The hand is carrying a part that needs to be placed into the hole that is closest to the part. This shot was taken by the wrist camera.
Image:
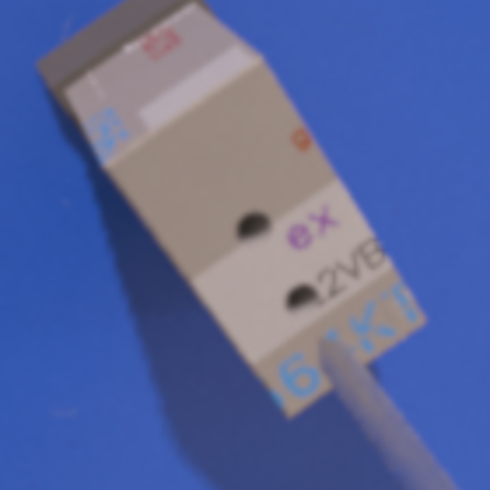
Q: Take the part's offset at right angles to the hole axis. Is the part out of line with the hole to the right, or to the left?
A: left
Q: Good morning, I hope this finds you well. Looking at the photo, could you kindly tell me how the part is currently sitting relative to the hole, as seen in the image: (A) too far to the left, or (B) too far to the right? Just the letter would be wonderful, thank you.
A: A
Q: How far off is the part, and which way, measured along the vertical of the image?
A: 3 mm toward the top
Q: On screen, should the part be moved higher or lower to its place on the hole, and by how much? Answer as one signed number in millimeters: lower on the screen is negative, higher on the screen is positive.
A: -3 mm
